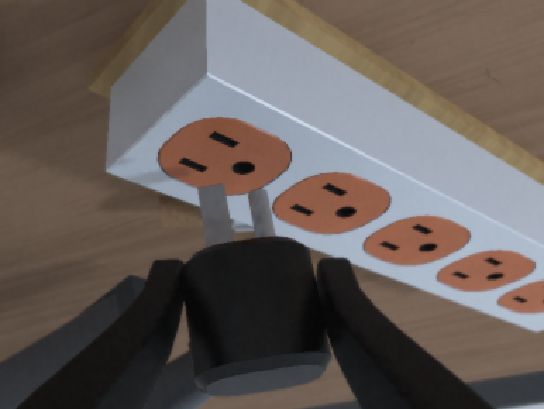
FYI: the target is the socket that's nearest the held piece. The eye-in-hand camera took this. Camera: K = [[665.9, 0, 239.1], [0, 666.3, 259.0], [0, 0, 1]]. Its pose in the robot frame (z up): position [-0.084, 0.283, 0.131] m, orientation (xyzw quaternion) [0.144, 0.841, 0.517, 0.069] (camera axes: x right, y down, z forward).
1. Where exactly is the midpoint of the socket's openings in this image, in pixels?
(224, 160)
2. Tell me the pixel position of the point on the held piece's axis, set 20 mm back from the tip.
(246, 272)
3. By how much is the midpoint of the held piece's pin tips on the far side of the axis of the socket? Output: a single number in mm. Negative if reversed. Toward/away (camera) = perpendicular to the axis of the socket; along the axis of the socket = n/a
0
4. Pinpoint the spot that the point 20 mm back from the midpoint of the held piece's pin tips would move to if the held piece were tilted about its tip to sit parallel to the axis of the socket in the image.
(235, 269)
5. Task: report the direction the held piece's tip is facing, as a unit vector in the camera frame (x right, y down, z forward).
[-0.16, -0.92, 0.36]
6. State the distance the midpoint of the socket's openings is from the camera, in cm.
16.8 cm
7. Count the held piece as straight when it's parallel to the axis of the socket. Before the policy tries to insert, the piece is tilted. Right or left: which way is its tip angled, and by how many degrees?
Left, 7 degrees
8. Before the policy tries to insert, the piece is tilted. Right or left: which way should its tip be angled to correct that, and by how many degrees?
Right, 7 degrees
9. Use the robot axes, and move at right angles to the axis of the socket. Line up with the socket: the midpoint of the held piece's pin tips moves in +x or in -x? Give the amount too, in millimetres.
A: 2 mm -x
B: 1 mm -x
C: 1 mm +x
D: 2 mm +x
D
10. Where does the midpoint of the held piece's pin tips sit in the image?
(233, 195)
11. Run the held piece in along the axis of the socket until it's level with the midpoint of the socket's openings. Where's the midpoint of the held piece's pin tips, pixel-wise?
(231, 158)
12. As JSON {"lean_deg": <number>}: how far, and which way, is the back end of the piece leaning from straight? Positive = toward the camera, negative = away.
{"lean_deg": -6}
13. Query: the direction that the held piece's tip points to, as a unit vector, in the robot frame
[0.09, -0.13, -0.99]
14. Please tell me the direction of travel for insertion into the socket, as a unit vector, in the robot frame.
[0.00, 0.00, -1.00]
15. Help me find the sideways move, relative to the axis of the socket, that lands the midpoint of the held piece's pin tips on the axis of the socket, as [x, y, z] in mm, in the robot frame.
[1.8, -0.2, 0.0]
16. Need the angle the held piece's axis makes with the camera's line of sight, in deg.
63
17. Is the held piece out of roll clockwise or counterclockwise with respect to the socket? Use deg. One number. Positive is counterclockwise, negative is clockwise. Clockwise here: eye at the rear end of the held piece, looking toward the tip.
+39
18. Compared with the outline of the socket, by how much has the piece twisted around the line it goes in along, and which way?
Anticlockwise, 39°.
